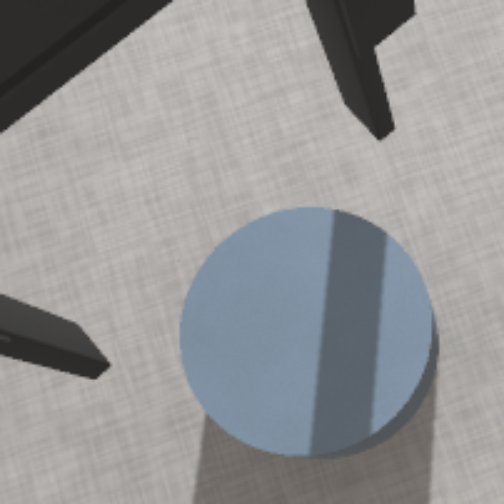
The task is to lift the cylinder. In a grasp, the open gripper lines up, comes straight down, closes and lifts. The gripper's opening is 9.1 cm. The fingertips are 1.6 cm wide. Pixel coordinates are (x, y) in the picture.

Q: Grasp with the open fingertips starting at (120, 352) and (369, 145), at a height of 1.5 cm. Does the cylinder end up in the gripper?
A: No
